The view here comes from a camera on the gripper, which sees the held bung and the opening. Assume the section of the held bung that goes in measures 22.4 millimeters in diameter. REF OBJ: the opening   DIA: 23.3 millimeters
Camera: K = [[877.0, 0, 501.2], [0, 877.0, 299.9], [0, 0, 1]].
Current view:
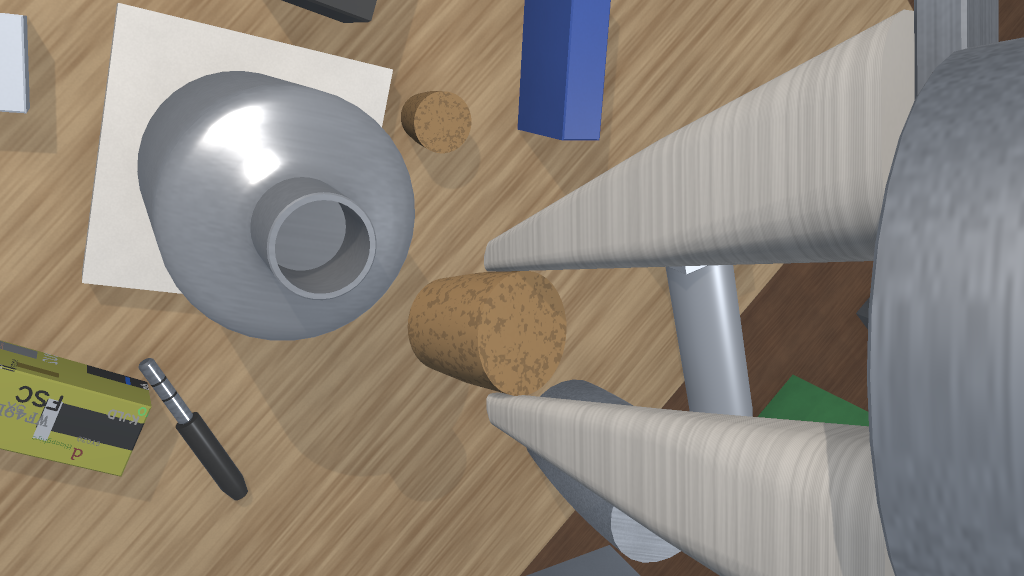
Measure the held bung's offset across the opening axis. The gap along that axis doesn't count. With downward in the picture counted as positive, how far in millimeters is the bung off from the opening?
+8 mm

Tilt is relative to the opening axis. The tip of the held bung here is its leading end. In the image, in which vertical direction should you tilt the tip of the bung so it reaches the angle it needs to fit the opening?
Up

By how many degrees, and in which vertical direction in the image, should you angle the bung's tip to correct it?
9° up

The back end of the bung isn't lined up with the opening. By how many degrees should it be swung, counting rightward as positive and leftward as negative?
-20°

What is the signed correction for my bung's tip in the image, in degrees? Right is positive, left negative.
20°
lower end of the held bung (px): [444, 324]
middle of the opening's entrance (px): [323, 247]
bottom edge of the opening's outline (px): [326, 293]
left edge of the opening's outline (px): [275, 252]
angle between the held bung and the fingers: 3°
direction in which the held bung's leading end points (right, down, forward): [-0.69, -0.05, 0.72]
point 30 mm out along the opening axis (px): [356, 278]

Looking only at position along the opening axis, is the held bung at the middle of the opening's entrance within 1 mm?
no
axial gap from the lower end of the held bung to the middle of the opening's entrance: 45 mm
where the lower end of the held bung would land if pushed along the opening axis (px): [381, 271]
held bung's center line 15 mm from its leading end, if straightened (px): [472, 347]
